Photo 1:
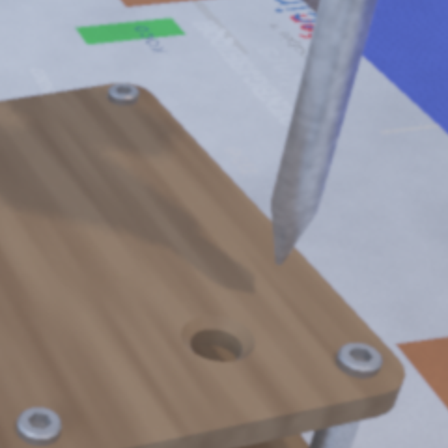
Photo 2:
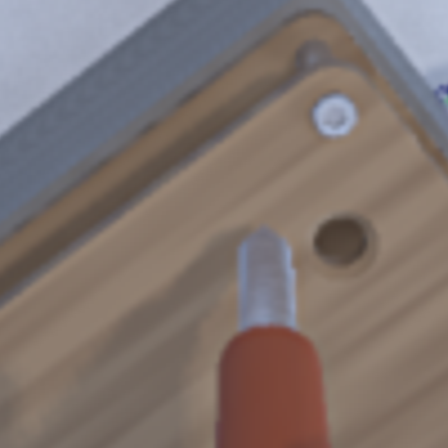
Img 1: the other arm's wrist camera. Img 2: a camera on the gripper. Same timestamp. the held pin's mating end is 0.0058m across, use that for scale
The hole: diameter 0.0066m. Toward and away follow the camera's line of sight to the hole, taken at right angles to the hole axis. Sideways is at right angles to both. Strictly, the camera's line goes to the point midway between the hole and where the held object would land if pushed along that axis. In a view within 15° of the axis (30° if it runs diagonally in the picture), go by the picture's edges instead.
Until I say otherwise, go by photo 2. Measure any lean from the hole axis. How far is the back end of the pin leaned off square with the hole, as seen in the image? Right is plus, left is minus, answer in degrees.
-3°
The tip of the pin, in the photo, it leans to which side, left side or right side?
right
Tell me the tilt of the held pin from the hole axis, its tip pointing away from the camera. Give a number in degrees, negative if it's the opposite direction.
1
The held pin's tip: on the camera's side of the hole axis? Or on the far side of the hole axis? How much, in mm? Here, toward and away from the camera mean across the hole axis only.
Camera's side, 7.0 mm
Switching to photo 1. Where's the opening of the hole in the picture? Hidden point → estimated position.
[217, 338]
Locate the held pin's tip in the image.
[279, 263]
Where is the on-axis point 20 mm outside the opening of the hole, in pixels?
[247, 207]
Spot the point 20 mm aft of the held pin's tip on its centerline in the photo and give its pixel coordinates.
[316, 123]
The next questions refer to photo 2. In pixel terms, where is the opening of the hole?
[341, 245]
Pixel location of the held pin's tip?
[264, 228]
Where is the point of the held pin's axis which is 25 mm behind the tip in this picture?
[267, 313]
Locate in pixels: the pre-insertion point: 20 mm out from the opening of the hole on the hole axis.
[360, 312]
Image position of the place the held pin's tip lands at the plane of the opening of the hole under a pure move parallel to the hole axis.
[260, 209]
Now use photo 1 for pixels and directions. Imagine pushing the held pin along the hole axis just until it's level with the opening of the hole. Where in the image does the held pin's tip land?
[269, 302]
